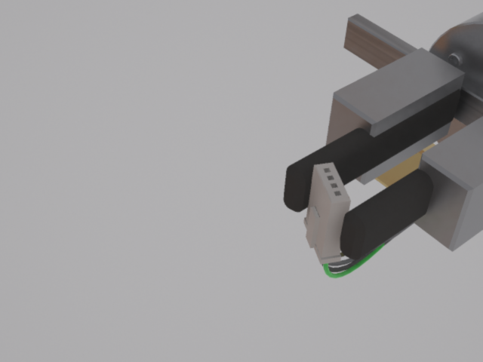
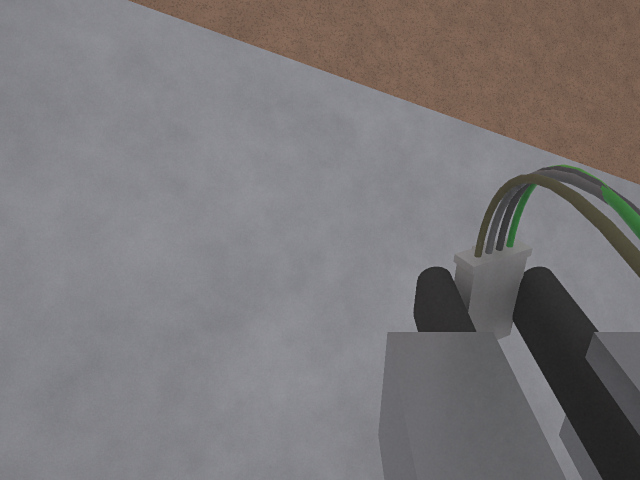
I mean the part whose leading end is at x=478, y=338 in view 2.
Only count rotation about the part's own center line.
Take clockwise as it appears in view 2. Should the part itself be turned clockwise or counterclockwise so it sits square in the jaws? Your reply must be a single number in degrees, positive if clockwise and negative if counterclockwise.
26
